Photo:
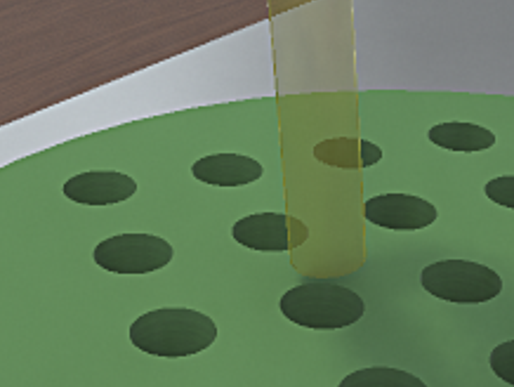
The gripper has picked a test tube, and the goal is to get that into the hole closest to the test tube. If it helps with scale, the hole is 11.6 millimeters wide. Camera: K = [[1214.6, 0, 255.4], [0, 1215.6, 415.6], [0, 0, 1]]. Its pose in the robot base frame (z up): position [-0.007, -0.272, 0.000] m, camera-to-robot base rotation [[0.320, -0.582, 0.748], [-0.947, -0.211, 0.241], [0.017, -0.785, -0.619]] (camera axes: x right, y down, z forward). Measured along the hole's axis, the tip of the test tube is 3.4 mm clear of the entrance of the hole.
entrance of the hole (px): (321, 305)
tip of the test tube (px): (328, 265)
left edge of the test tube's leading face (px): (294, 267)
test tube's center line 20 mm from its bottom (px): (318, 120)
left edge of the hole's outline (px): (279, 303)
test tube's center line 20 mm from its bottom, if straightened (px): (337, 129)
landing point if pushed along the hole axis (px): (327, 286)

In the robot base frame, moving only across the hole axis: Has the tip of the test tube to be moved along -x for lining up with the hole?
yes

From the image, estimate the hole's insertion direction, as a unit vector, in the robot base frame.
[0.00, 0.00, -1.00]

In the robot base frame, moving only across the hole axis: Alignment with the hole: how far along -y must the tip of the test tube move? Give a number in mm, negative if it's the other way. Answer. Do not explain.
0.7

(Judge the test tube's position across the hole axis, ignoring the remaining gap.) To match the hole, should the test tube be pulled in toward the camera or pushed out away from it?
Pulled in

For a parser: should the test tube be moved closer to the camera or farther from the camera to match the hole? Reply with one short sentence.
It should be moved closer to the camera.

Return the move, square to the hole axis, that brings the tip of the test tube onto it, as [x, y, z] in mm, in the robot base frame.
[-5.0, -0.7, 0.0]

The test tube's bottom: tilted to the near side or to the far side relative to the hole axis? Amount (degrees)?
10° to the near side
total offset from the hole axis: 5.0 mm
